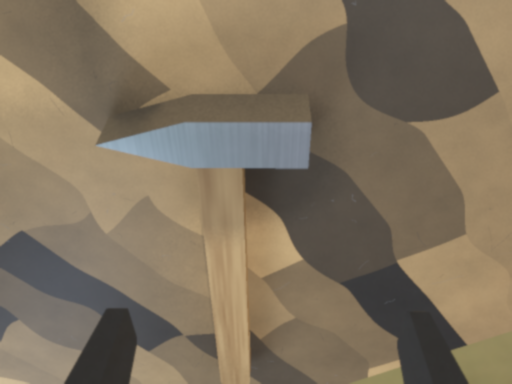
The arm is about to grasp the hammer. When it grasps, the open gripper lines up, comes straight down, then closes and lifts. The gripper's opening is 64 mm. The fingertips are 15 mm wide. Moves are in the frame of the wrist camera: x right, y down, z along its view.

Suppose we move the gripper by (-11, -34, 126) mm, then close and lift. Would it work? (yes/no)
yes
